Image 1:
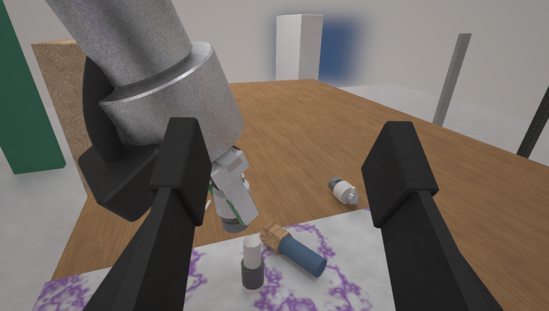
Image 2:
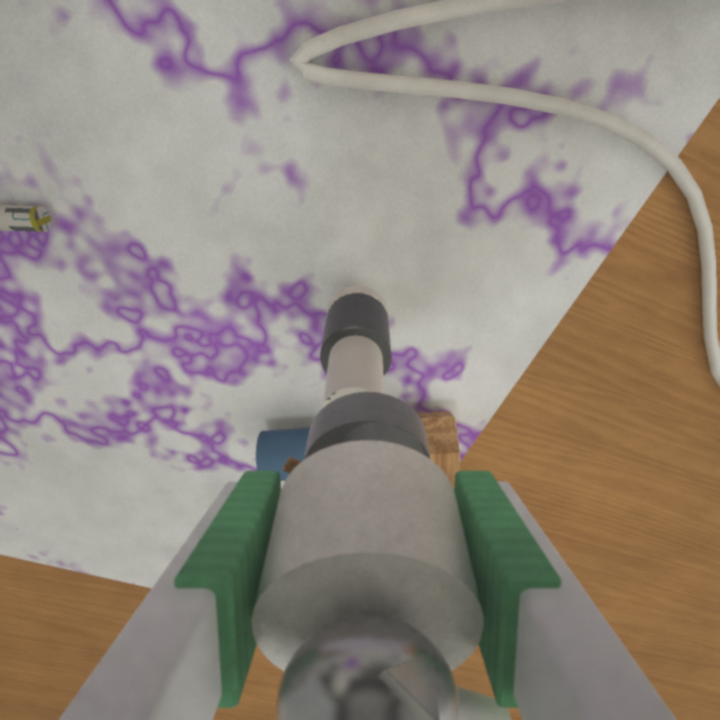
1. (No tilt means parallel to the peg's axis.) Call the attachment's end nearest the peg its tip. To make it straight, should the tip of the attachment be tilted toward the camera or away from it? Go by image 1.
The tip should be tilted 1.9° toward the camera.
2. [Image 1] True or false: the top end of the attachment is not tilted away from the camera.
True
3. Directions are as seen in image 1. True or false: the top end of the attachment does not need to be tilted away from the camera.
False
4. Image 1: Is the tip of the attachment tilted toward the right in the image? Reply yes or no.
yes
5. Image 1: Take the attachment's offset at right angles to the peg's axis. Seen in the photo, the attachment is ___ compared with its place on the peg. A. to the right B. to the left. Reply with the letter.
B
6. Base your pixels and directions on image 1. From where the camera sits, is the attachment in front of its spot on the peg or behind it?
in front
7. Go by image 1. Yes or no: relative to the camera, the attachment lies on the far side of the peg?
No
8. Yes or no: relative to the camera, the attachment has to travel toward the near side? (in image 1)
No
